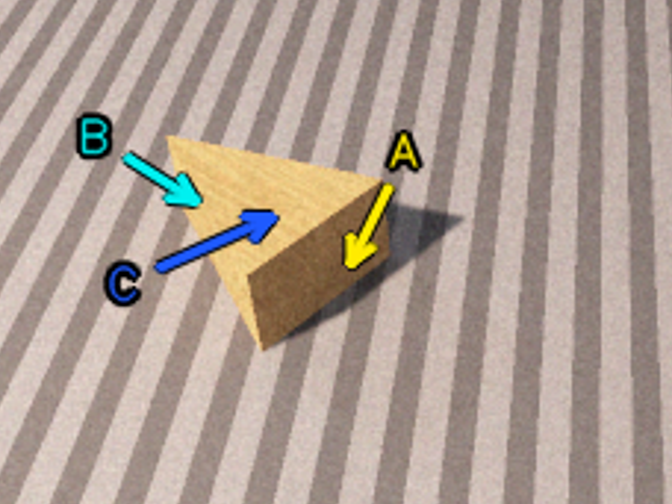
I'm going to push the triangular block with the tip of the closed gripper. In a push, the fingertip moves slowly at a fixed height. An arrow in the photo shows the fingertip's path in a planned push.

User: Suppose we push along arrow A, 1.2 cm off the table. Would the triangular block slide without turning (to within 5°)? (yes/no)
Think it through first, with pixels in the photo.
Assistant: The push goes from (388, 188) to (351, 263).
In the photo, it goes mostly down.
The center of mass is at (270, 232). Projected to the push's height, it's at (273, 246).
The push's line passes right of the center of mass.
Pushing down, right of the center of mass, turns it clockwise.
Answer: no
